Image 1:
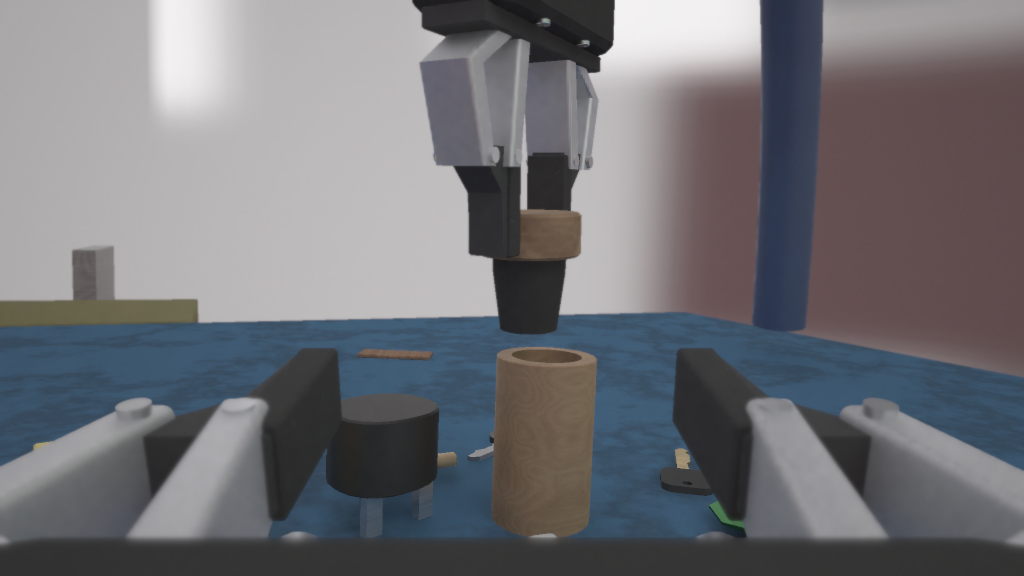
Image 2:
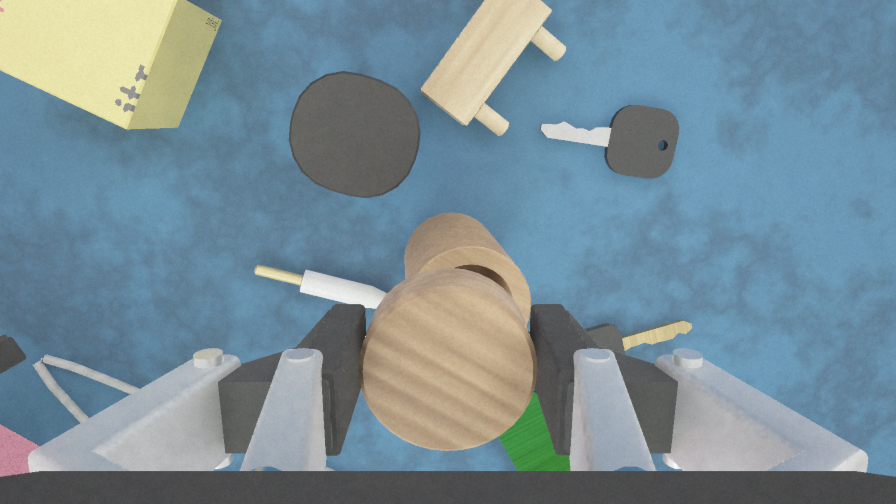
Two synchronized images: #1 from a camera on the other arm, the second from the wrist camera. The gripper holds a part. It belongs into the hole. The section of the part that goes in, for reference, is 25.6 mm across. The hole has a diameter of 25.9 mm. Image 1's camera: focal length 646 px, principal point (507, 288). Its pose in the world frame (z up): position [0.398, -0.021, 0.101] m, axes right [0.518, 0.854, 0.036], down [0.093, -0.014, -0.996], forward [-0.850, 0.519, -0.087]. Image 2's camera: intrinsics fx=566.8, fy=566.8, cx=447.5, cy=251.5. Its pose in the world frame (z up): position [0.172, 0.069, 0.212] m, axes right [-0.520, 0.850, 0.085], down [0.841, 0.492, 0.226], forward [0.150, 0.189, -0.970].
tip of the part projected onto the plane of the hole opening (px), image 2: (444, 293)
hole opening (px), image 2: (469, 307)

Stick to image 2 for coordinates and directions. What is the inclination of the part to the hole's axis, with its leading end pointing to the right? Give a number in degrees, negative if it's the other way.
5

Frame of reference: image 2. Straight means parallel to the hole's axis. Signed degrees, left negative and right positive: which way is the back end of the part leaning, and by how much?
-5°
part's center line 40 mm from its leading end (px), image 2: (448, 370)
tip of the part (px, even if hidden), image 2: (448, 305)

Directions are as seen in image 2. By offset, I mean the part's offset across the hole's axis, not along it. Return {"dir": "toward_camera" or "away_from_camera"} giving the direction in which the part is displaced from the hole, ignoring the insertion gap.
{"dir": "toward_camera"}
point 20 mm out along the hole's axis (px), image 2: (479, 332)
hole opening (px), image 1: (546, 355)
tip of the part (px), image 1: (528, 327)
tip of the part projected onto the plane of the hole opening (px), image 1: (527, 357)
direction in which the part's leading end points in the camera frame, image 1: [-0.01, 0.99, 0.17]
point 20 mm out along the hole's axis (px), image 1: (549, 301)
